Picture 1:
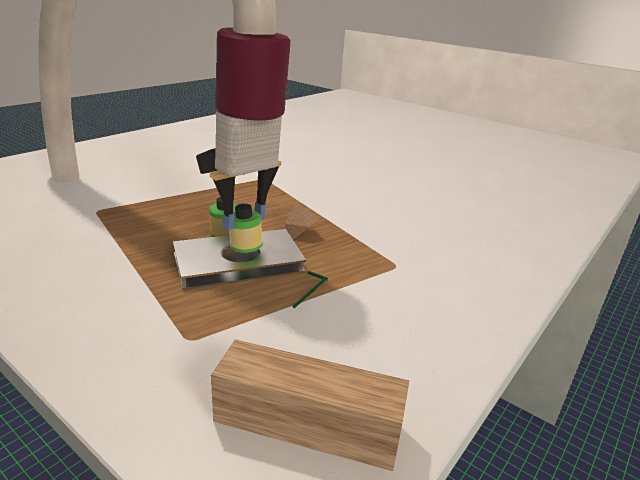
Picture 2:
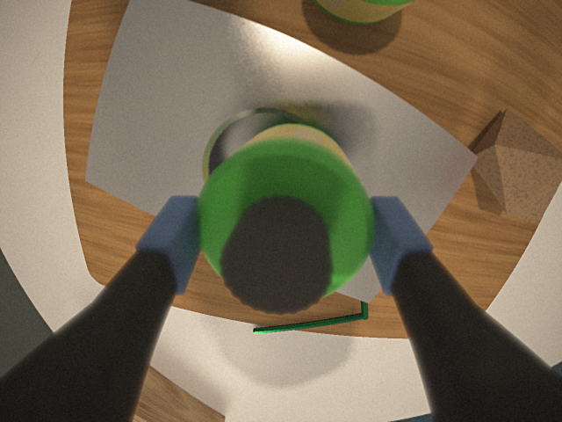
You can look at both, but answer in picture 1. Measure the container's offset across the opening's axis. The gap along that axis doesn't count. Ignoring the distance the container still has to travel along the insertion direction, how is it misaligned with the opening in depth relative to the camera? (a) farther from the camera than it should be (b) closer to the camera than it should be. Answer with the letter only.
a
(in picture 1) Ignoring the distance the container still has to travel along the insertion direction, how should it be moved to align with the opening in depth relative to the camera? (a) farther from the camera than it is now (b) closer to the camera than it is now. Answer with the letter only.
b
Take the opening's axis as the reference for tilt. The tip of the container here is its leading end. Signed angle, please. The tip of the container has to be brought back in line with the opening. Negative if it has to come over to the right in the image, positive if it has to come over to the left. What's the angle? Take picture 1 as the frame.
4°
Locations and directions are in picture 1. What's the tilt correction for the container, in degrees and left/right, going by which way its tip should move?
4° left
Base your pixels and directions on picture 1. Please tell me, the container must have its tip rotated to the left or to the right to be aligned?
To the left.
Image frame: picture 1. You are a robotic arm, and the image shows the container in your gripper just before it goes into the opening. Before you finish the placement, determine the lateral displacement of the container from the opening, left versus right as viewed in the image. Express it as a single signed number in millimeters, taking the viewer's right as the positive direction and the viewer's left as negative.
+8.0 mm
